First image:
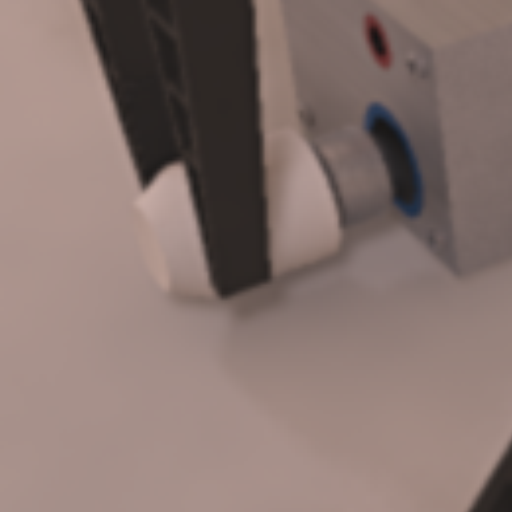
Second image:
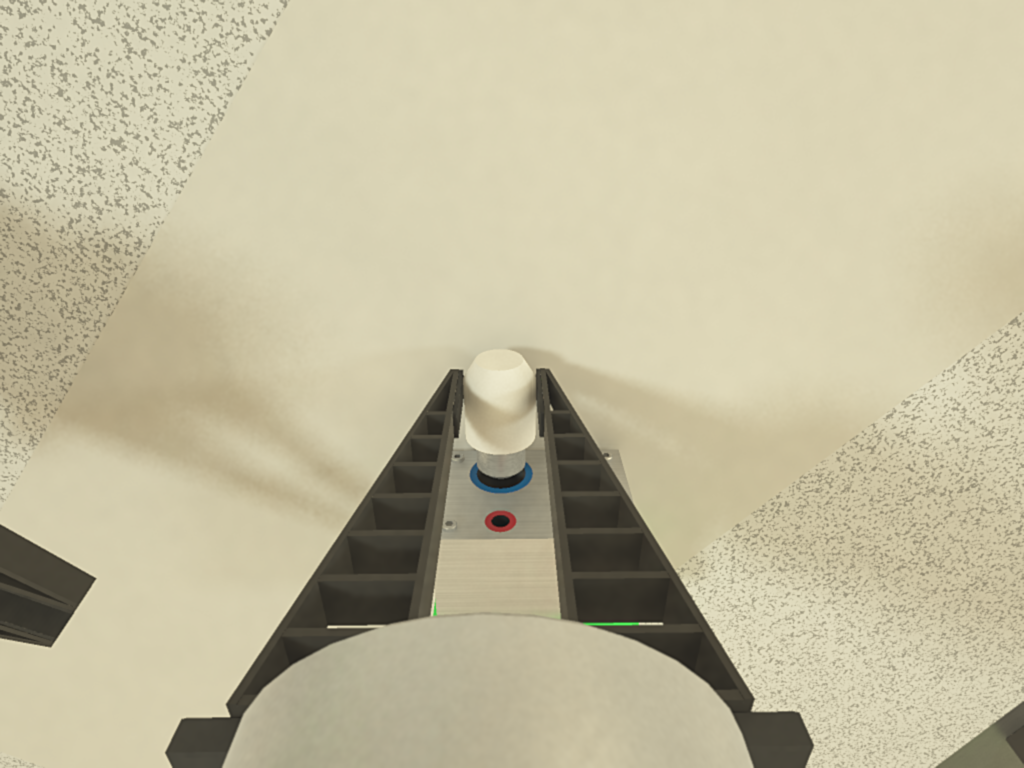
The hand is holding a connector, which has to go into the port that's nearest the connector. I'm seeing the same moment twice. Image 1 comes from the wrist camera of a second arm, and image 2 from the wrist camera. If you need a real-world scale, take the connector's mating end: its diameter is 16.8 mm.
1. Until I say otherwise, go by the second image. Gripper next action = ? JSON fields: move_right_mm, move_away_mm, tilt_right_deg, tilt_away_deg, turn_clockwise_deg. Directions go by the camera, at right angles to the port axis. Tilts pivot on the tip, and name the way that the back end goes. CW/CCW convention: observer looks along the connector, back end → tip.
{"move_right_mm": 0.0, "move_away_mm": -0.2, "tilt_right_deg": 0, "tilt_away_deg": 0, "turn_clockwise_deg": 0}
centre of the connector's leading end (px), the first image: [382, 165]
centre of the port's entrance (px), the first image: [393, 160]
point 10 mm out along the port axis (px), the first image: [342, 178]
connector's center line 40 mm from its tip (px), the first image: [162, 243]
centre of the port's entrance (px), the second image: [501, 473]
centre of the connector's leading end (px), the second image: [501, 467]
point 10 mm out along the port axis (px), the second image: [500, 449]
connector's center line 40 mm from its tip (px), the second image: [499, 365]
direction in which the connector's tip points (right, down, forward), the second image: [0.00, 0.88, 0.48]
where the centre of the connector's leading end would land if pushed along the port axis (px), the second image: [501, 473]
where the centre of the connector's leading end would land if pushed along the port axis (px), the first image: [393, 161]
